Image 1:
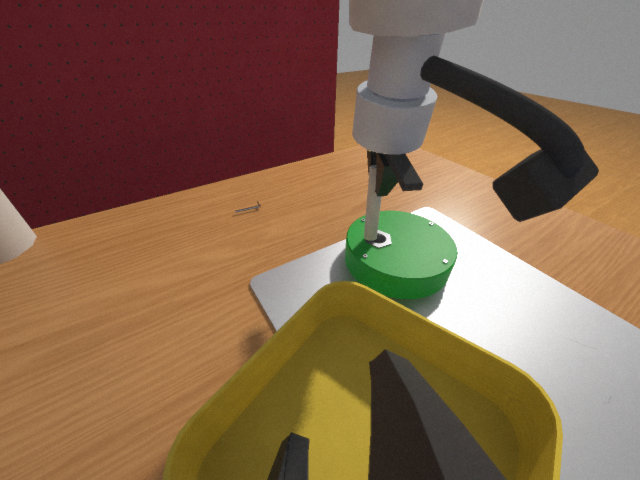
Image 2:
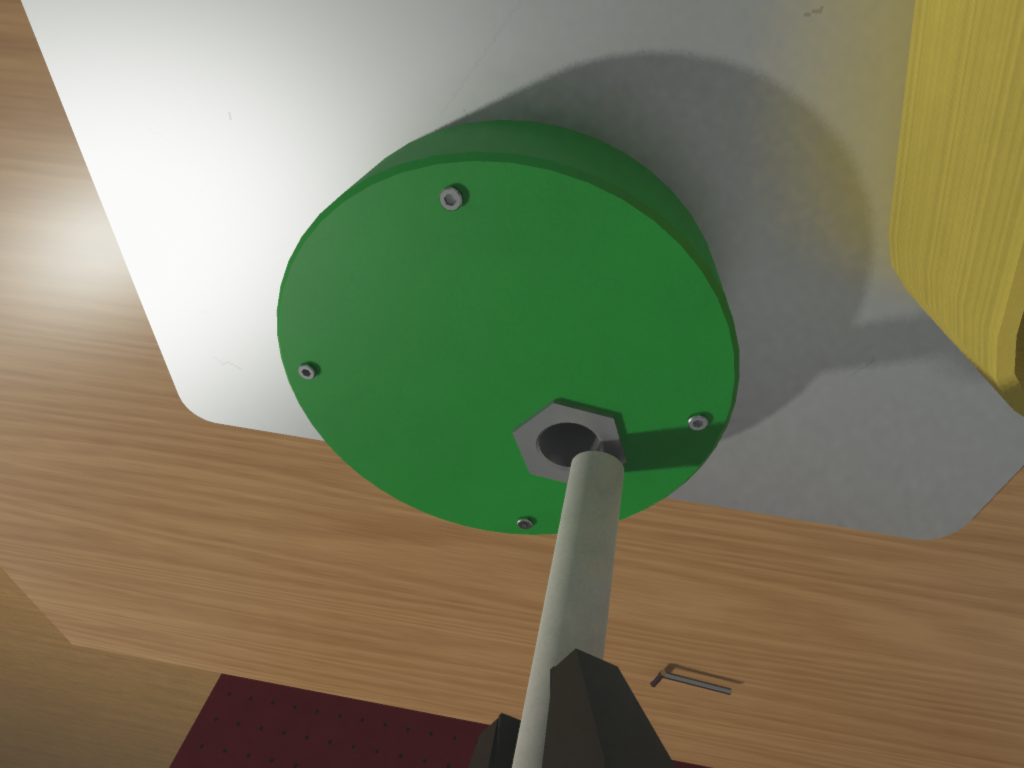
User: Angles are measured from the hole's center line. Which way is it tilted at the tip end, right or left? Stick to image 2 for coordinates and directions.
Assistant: right
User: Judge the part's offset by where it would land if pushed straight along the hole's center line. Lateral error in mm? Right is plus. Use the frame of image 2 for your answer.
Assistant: 7.5 mm
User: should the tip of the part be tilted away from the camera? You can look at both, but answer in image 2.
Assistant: yes
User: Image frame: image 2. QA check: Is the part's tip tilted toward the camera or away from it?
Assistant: The tip is tilted 7° toward the camera.
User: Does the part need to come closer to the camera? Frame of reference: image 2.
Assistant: Yes.
